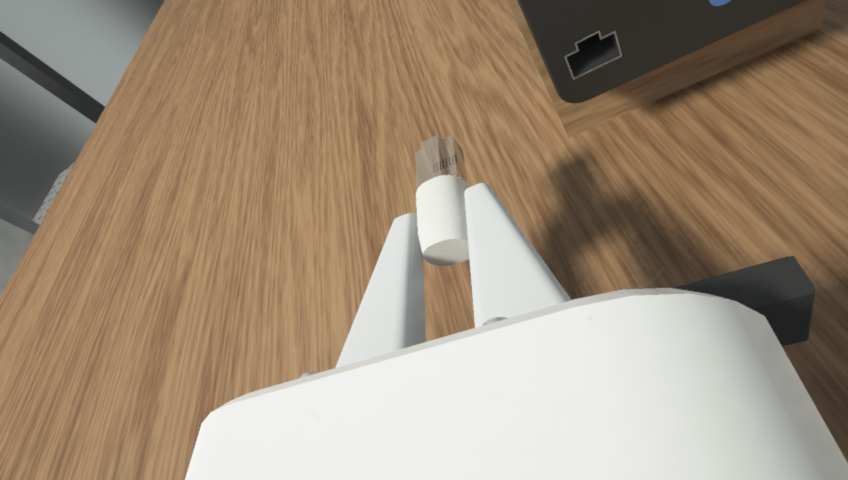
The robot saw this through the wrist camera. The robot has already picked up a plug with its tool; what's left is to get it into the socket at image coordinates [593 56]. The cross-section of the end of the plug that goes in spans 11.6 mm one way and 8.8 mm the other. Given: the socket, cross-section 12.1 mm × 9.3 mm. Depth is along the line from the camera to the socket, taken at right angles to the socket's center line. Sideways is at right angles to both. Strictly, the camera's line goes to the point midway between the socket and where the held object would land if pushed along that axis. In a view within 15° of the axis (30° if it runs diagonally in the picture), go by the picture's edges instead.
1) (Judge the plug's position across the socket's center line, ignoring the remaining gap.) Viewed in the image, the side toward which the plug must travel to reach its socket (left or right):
Right

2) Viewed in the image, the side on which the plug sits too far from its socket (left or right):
Left

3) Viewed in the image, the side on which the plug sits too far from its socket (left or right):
Left

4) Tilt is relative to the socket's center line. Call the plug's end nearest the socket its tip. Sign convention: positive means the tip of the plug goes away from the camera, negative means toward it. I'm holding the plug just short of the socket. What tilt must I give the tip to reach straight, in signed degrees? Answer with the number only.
3

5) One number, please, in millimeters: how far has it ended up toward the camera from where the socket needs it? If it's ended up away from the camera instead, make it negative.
-6.4 mm

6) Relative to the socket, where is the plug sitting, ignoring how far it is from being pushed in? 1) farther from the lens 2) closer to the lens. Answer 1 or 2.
1

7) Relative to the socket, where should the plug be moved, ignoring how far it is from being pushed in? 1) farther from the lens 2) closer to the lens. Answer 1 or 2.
2
